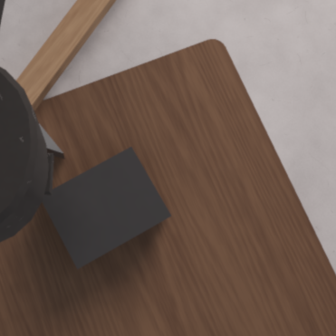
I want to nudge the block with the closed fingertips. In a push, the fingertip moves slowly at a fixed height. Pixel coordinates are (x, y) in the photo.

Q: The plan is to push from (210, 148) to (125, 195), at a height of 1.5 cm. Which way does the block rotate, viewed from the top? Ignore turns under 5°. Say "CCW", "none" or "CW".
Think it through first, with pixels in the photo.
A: In the photo, it goes mostly left.
The center of mass is at (104, 208).
The push's line passes through the center of mass.
Pushing left, through the center of mass, slides it with almost no turn.
Answer: none
